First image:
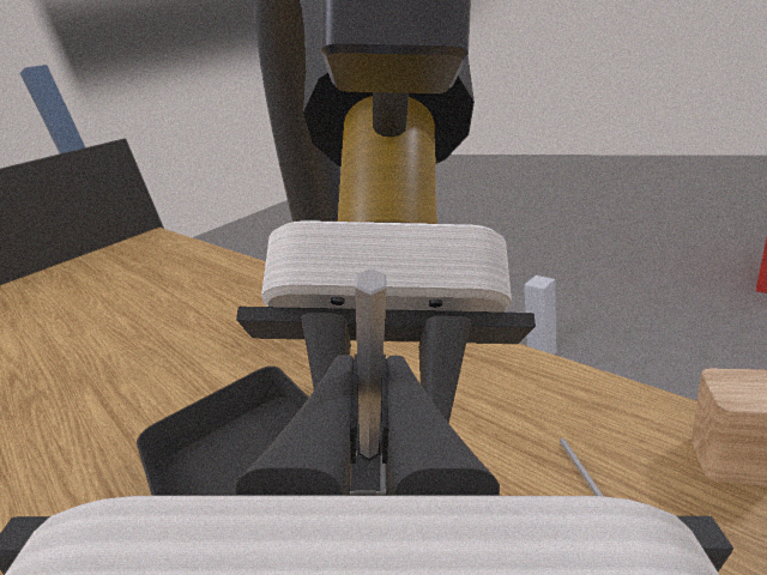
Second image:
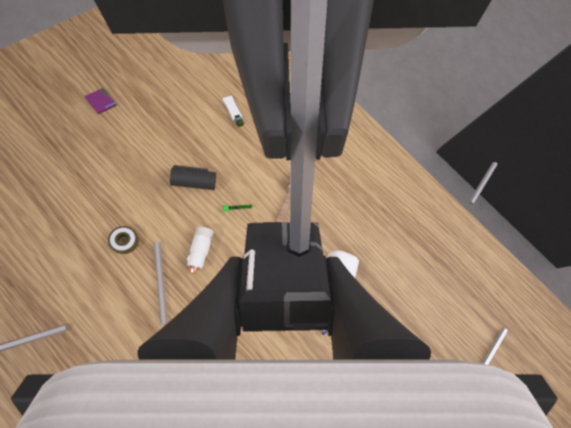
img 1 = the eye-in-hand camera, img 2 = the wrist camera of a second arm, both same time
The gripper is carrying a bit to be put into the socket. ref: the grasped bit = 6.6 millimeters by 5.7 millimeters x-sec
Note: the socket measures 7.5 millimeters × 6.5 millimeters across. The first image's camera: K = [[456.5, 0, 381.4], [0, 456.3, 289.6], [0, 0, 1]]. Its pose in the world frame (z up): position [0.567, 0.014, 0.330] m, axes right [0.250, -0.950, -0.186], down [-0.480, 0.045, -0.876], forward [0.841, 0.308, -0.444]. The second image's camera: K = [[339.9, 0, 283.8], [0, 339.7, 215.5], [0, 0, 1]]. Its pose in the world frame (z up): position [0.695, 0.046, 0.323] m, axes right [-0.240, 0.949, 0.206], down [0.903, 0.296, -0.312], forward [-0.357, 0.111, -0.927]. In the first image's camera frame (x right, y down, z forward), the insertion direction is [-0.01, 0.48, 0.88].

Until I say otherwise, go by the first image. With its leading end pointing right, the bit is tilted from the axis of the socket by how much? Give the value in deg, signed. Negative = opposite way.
-1

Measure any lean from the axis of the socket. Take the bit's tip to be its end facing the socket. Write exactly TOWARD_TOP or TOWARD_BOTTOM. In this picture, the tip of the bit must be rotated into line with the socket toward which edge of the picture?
TOWARD_TOP

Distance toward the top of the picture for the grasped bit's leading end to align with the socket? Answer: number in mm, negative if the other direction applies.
0.1
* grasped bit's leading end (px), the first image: (369, 448)
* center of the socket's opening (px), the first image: (369, 448)
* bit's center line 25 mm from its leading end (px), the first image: (369, 413)
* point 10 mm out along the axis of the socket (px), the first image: (369, 442)
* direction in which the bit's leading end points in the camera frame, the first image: [-0.03, 0.65, 0.76]
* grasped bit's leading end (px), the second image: (299, 245)
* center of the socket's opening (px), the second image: (298, 247)
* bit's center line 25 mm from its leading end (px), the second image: (301, 188)
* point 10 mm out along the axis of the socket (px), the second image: (299, 222)
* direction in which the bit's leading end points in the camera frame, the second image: [0.01, 0.66, 0.75]
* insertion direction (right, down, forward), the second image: [0.00, 0.80, 0.60]
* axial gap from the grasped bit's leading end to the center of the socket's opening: 0.7 mm
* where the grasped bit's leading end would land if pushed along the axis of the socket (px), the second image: (299, 246)
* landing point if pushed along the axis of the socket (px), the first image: (369, 448)
